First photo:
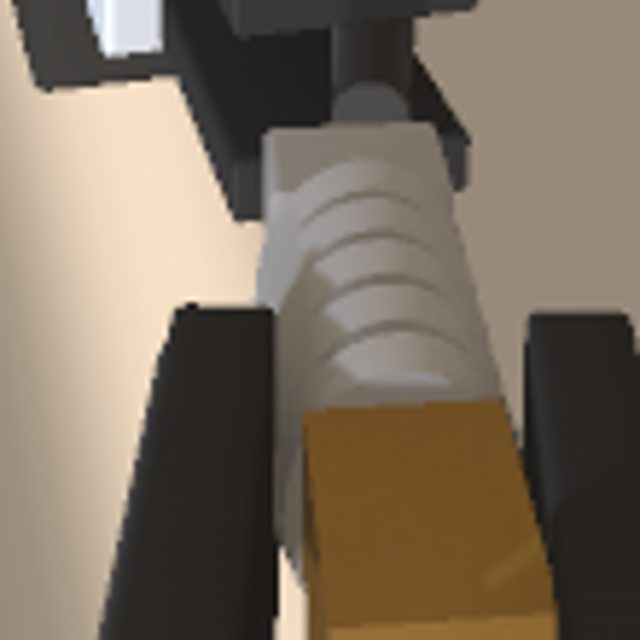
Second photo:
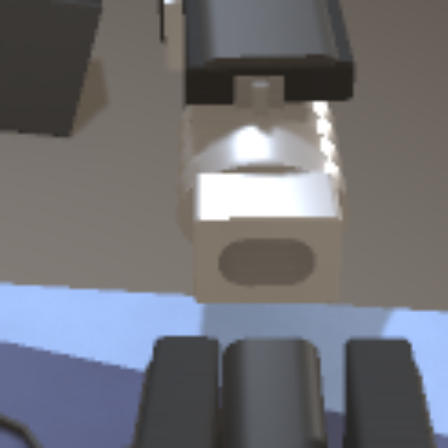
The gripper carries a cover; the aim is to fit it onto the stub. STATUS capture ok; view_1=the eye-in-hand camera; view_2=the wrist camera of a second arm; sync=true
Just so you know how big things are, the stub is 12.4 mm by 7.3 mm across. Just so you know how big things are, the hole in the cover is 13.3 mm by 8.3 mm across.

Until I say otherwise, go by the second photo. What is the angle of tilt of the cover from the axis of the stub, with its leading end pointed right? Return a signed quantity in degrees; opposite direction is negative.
1

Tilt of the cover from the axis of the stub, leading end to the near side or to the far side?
near side

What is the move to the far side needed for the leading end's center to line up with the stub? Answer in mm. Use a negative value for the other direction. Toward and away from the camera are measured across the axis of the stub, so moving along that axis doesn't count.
1.5

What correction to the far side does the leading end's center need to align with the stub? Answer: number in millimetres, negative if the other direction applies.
1.5

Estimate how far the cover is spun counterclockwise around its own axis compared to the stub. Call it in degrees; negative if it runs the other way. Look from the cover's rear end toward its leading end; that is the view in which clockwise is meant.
1

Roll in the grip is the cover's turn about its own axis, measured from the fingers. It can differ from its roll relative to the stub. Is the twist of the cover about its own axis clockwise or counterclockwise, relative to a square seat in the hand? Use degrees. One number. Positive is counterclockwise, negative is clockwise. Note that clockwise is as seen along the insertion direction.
0

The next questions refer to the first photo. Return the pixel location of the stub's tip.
(369, 140)

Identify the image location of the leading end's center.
(349, 225)

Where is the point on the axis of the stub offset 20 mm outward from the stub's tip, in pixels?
(366, 257)

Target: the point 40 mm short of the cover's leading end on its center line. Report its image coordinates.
(406, 539)

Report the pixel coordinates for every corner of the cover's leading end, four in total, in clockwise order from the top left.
(262, 127), (436, 119), (432, 318), (266, 327)

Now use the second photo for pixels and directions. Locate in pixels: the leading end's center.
(267, 262)

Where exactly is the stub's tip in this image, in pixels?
(270, 356)

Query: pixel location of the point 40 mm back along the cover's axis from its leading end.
(255, 108)

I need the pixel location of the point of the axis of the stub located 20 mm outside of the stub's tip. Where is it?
(264, 243)

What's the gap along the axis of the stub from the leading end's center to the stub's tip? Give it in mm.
14.8 mm

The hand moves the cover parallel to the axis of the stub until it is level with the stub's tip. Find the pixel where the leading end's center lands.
(271, 348)

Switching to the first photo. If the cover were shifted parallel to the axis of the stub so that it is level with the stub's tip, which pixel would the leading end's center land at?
(353, 141)
